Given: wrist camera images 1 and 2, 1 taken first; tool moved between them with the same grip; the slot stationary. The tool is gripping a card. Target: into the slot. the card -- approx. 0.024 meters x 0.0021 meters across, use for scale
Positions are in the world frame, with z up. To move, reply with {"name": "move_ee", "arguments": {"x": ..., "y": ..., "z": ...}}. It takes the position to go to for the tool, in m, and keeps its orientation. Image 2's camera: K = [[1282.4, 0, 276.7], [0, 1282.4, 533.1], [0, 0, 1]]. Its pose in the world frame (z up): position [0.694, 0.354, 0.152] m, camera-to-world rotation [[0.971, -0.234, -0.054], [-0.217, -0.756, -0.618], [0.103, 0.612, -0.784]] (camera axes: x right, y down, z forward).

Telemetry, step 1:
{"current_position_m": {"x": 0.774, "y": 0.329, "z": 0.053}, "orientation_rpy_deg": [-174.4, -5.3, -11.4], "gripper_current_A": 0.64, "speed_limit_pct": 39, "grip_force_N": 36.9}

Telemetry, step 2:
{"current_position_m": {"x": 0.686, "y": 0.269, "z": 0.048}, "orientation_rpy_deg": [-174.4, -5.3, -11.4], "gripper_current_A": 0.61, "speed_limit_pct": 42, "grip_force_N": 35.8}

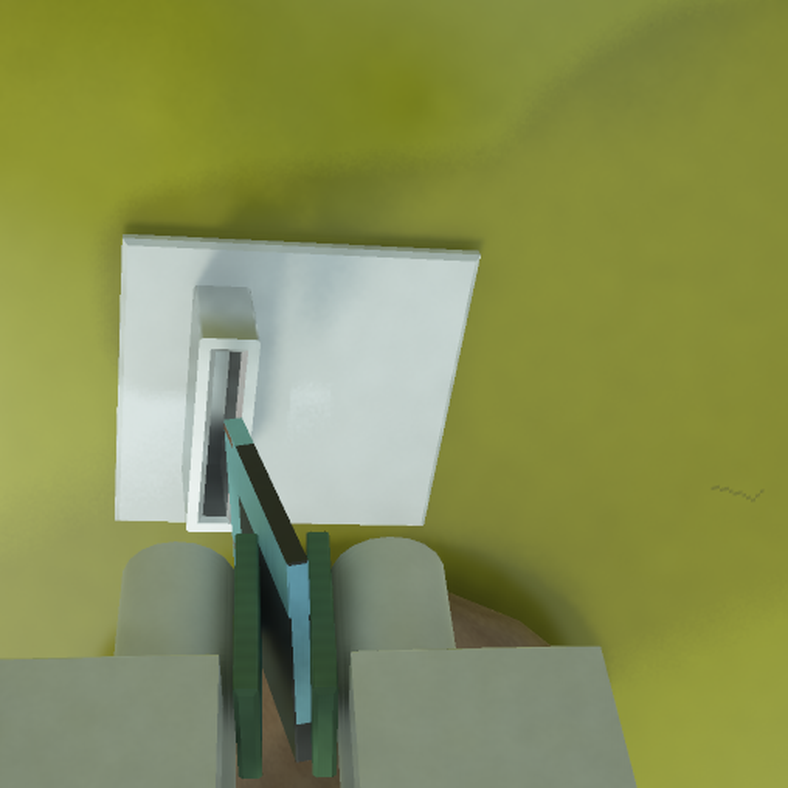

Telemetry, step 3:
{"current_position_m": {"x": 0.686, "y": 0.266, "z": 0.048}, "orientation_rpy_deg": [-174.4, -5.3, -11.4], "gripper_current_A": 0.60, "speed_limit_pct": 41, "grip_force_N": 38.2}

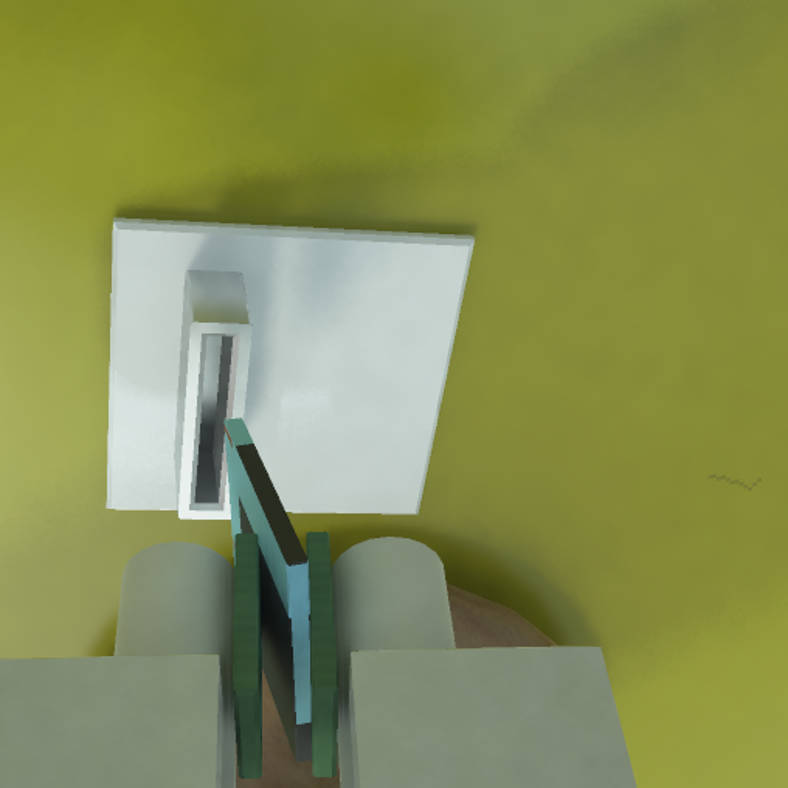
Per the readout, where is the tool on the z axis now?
0.048
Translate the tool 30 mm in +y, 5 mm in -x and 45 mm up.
{"name": "move_ee", "arguments": {"x": 0.681, "y": 0.296, "z": 0.093}}
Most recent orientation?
[-174.4, -5.3, -11.4]
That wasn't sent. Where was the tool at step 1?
{"x": 0.774, "y": 0.329, "z": 0.053}
